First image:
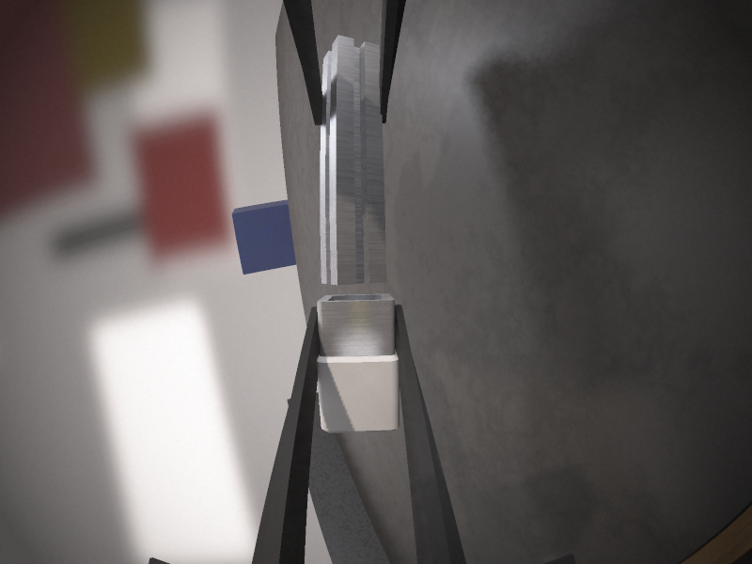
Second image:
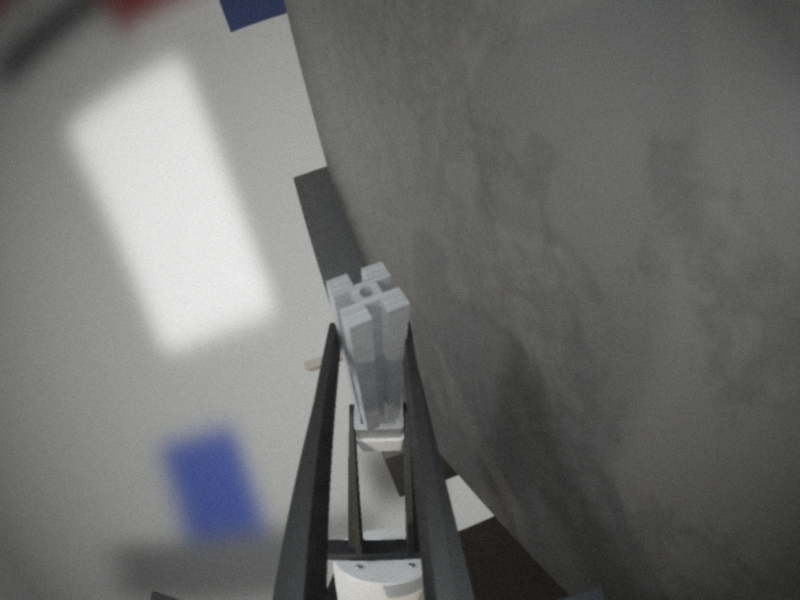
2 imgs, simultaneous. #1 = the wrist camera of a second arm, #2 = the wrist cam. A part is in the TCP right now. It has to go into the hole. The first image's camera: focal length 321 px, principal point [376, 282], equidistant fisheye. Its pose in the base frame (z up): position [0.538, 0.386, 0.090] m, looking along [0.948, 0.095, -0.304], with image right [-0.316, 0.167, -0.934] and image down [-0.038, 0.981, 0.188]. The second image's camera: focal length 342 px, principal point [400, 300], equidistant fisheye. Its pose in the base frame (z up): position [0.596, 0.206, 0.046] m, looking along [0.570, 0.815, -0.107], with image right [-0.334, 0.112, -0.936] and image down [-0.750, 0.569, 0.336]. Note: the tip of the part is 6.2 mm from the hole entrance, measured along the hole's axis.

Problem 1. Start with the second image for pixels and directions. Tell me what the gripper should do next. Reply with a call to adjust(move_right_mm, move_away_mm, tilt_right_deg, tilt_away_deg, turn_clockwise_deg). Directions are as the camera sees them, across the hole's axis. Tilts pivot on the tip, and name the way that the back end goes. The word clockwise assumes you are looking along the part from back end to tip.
adjust(1.5, 4.4, 0, 0, 25)

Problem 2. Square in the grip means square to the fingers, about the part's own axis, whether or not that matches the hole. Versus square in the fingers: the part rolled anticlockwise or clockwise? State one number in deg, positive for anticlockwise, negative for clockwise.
25
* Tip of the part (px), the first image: [352, 283]
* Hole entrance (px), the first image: [356, 297]
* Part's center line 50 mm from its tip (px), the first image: [350, 161]
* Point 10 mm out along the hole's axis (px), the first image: [355, 273]
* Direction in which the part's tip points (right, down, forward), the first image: [0.02, 1.00, 0.04]
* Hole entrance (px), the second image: [378, 406]
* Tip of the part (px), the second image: [376, 410]
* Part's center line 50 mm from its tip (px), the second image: [372, 373]
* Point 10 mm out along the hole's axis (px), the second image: [378, 400]
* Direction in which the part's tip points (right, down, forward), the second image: [-0.03, 0.62, 0.79]
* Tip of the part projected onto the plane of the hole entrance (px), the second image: [376, 413]
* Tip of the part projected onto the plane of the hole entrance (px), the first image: [353, 298]

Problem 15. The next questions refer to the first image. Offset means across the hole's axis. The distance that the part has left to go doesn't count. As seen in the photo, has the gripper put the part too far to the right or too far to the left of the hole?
It has put it too far to the left.

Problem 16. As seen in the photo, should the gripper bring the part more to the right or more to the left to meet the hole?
It should bring it more to the right.
